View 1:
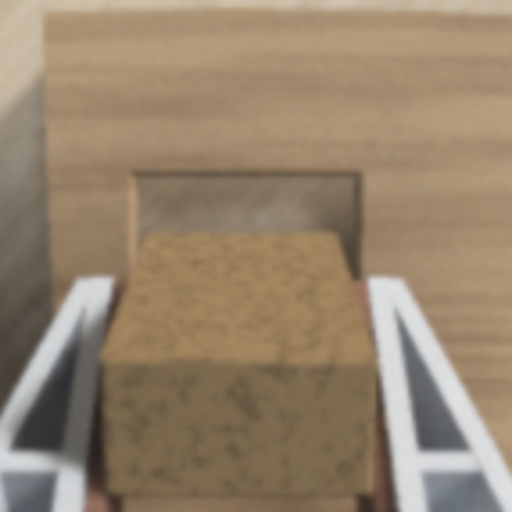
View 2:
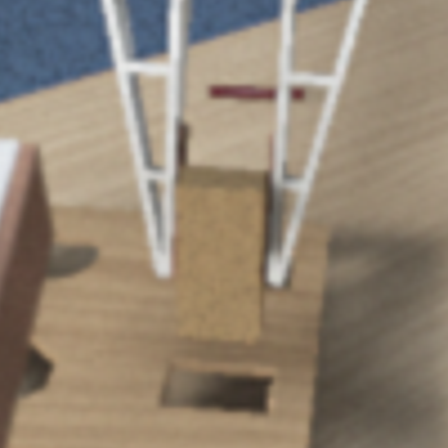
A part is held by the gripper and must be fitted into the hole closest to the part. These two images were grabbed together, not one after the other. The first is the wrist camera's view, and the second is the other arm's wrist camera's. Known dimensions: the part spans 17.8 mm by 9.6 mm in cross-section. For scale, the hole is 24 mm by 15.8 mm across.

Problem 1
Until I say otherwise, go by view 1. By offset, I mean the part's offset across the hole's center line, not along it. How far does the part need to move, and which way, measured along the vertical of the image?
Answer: 1 mm toward the bottom
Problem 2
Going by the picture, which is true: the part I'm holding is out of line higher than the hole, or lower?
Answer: higher
